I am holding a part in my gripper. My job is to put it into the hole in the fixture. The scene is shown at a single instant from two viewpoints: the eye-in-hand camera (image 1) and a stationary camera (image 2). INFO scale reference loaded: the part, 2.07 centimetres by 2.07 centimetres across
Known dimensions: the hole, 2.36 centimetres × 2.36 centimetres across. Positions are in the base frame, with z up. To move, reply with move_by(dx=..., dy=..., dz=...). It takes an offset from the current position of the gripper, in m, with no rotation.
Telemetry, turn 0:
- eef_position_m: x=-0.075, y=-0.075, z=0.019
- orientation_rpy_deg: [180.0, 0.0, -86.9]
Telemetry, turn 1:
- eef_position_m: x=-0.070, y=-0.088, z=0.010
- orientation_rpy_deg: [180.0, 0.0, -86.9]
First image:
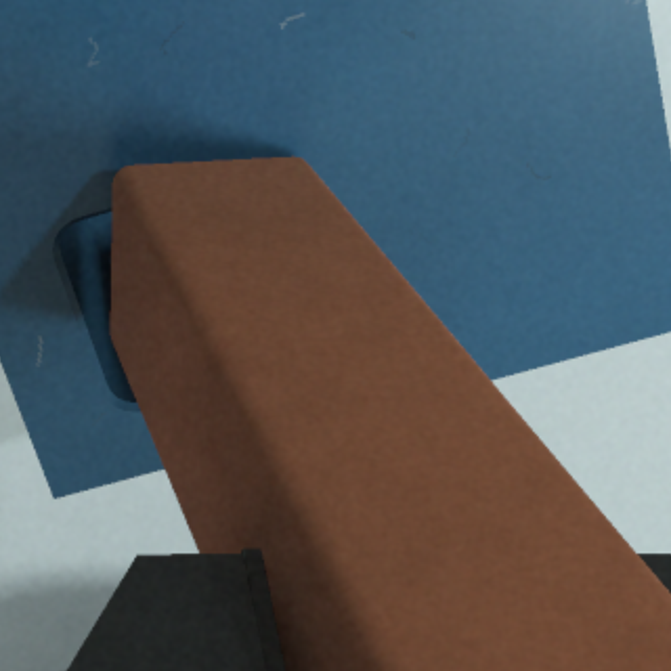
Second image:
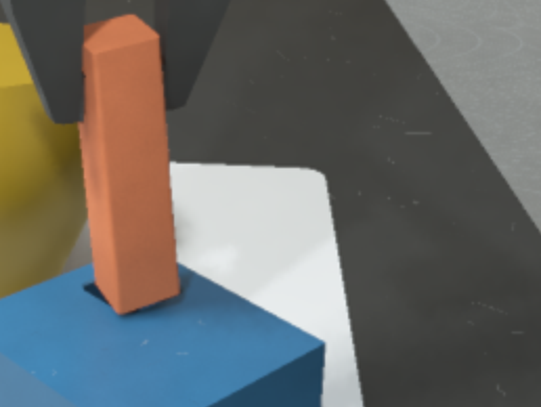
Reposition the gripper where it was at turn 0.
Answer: move_by(dx=-0.005, dy=0.013, dz=0.009)
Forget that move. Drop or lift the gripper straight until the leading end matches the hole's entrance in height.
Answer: move_by(dx=0.000, dy=0.000, dz=-0.004)
